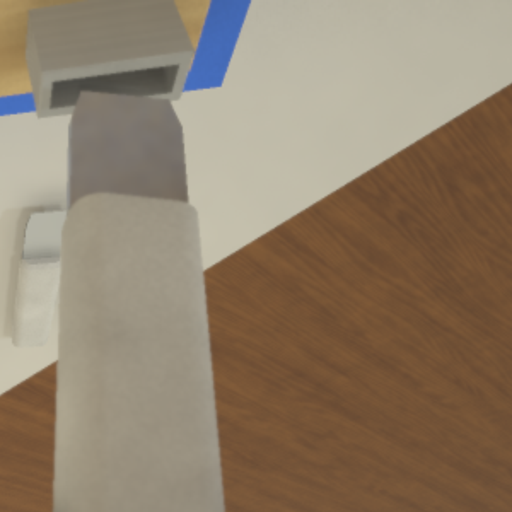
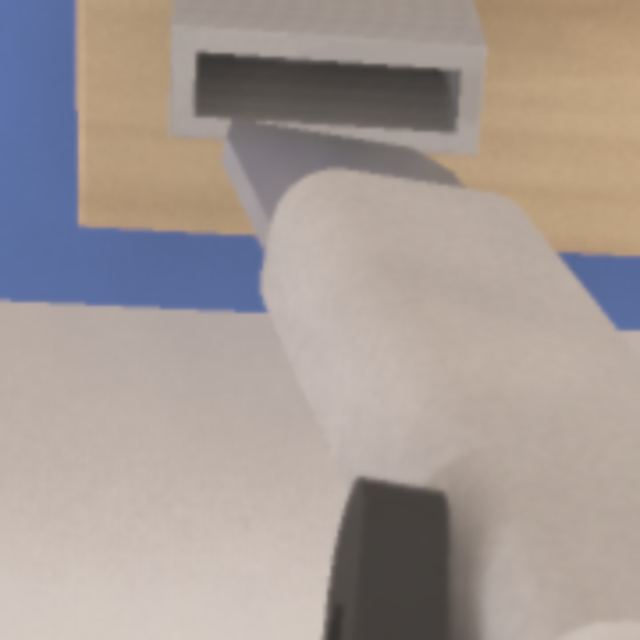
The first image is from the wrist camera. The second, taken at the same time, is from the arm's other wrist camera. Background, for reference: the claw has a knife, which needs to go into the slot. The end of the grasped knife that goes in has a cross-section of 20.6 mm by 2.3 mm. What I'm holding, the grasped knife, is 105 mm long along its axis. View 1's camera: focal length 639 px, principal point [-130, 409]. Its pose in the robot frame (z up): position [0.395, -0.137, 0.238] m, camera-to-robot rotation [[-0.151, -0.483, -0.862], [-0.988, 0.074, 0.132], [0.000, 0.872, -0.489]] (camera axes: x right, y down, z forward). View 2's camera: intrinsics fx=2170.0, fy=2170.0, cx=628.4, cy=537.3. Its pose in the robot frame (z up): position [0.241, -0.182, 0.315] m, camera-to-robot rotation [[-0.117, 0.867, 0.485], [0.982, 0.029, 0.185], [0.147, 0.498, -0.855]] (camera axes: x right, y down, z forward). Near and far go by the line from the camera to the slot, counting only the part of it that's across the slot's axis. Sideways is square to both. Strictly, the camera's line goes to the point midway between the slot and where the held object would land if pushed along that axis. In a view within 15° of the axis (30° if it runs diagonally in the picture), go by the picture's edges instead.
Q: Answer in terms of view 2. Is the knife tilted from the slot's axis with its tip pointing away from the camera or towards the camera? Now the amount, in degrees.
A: 1° away
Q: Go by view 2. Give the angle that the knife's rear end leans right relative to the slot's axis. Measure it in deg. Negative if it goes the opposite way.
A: 9
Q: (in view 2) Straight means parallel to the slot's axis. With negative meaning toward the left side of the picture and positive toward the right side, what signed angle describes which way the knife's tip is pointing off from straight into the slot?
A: -9°
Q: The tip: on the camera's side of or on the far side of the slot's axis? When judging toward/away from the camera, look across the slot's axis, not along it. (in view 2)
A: far side
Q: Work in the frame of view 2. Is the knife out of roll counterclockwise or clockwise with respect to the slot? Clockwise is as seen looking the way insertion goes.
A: clockwise
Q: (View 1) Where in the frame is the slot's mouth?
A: [112, 87]
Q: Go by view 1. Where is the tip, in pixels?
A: [123, 97]
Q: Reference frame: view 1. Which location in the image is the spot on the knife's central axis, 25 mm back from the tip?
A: [126, 193]
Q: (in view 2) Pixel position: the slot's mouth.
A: [328, 93]
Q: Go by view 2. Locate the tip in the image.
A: [322, 139]
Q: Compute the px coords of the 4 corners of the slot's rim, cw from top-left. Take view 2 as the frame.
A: [195, 51], [461, 69], [456, 133], [193, 116]
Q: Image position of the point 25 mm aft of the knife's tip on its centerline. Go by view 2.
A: [379, 232]
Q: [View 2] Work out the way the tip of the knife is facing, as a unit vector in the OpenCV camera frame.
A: [-0.30, -0.46, 0.83]
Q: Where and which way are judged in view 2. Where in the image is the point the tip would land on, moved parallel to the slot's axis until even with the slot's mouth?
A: [320, 115]
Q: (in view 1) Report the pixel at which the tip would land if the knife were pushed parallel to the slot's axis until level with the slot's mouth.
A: [117, 76]
